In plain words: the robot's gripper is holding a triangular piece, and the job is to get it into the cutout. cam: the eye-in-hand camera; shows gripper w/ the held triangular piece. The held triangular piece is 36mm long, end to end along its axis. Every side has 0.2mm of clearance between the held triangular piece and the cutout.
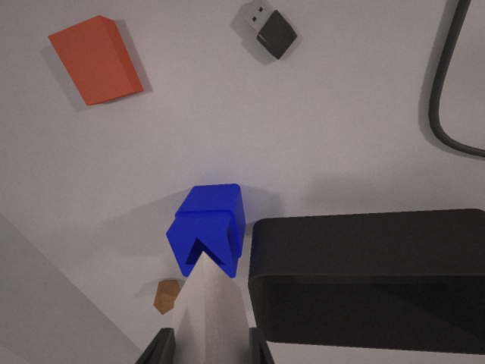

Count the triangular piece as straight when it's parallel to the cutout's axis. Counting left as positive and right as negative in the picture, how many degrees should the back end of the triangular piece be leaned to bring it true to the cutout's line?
15°

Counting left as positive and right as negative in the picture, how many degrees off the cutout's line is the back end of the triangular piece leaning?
-15°

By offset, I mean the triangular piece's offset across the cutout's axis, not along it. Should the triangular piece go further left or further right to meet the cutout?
left

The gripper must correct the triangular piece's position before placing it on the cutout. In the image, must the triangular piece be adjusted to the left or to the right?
To the left

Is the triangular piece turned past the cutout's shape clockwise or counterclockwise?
clockwise

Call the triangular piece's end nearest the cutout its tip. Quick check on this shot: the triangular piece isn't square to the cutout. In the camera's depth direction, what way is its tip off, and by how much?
Away from the camera, 10°

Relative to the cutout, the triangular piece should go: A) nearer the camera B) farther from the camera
B

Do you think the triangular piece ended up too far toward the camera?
Yes

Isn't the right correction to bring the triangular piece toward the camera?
No
